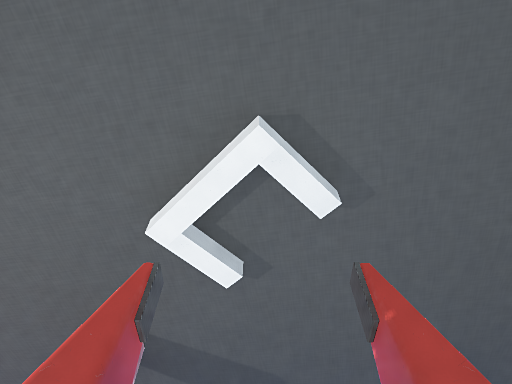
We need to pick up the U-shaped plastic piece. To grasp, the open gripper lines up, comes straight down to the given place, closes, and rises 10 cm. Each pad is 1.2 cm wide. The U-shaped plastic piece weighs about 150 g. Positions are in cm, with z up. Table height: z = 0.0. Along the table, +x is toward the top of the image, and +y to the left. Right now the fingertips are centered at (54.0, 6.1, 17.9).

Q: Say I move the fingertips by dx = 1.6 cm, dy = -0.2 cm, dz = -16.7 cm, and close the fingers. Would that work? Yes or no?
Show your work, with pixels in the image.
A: Open fingertips: (209, 105) and (308, 105)
Their height above the table: 1.2 cm
Way in: clear.
Between the pads: nothing. They close 0.6 cm to the side of it.
Answer: No

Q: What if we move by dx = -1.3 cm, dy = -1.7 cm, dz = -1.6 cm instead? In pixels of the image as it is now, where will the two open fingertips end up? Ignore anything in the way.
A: (208, 267) and (374, 267)

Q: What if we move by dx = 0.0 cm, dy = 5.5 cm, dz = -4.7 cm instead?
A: (78, 208) and (227, 208)

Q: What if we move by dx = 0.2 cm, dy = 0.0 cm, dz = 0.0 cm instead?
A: (161, 268) and (351, 268)
